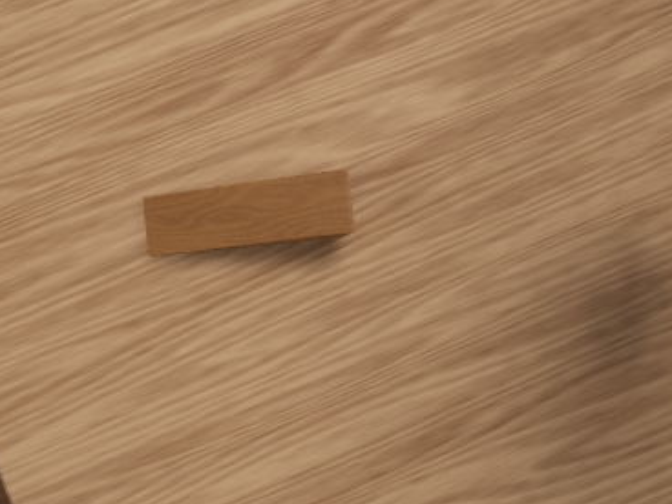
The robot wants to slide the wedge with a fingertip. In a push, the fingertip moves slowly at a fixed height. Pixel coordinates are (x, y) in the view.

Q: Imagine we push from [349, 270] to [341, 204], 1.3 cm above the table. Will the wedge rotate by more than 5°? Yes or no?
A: Yes
